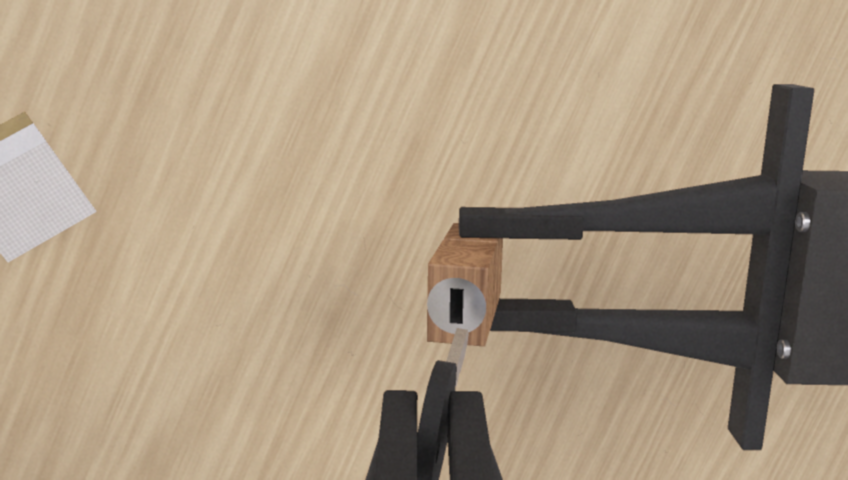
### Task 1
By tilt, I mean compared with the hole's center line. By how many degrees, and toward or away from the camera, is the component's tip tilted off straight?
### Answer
7 degrees, toward the camera.
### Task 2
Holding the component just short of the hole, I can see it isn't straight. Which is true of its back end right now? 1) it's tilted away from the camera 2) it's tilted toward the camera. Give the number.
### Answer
1
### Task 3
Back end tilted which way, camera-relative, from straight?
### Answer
Away from the camera.
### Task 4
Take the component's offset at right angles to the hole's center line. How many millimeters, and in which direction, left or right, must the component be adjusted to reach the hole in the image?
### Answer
3.9 mm, left
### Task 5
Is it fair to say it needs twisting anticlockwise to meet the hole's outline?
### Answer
Yes
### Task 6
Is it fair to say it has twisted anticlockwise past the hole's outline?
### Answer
No
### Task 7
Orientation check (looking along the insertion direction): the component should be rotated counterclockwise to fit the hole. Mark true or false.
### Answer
True
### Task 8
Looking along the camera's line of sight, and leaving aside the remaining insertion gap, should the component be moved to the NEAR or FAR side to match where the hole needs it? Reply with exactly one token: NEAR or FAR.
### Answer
NEAR
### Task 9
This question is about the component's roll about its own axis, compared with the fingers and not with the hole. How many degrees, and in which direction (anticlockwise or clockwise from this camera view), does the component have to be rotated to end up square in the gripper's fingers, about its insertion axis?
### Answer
4°, anticlockwise
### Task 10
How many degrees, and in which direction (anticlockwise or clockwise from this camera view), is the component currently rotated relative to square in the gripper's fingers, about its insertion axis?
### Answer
4°, clockwise
